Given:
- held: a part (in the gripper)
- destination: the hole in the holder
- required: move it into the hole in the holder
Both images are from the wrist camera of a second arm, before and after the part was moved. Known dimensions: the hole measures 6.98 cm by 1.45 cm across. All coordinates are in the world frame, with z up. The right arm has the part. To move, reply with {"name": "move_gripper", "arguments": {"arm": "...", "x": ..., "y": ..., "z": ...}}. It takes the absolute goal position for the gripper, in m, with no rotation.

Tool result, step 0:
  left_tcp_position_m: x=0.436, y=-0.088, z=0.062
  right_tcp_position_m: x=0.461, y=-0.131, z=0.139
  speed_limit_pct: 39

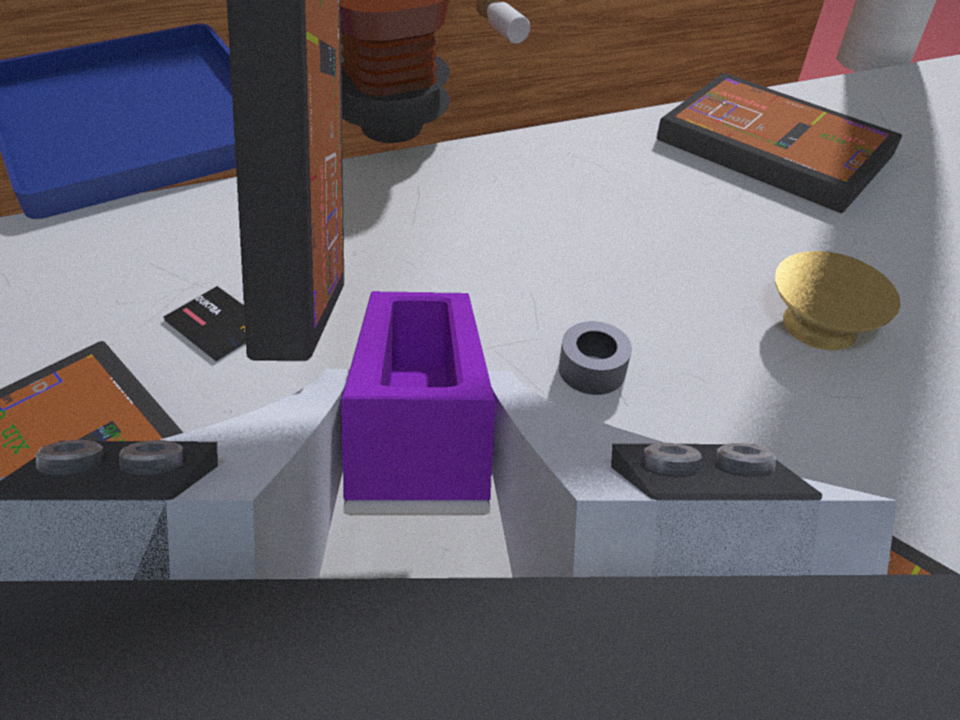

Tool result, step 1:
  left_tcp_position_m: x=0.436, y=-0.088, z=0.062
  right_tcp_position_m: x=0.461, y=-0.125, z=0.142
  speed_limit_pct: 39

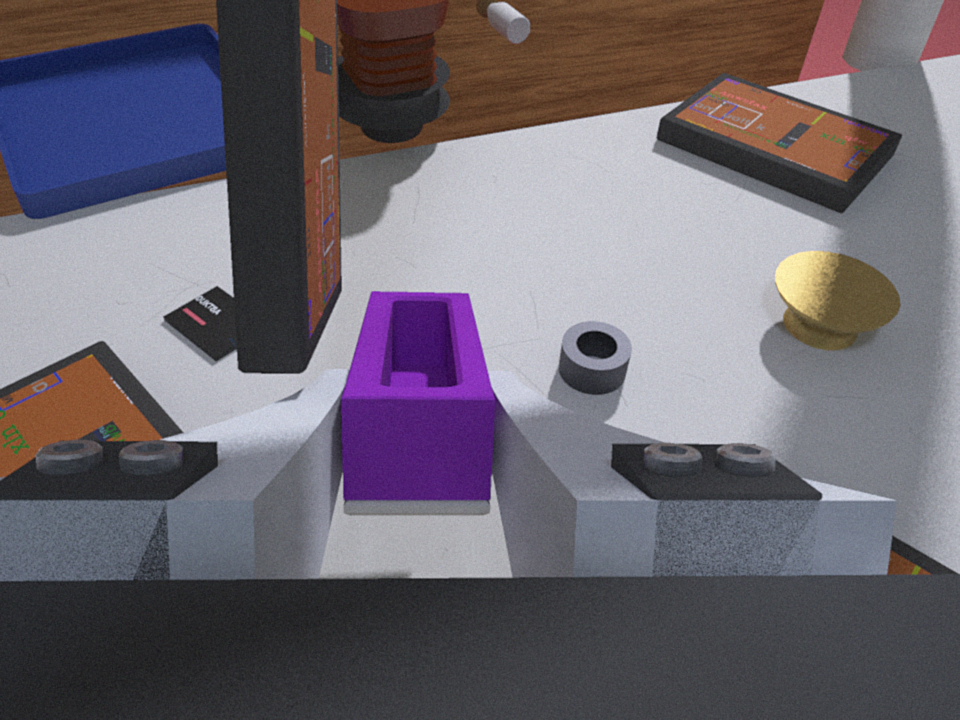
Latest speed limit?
39%
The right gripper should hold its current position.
{"name": "move_gripper", "arguments": {"arm": "right", "x": 0.461, "y": -0.125, "z": 0.142}}
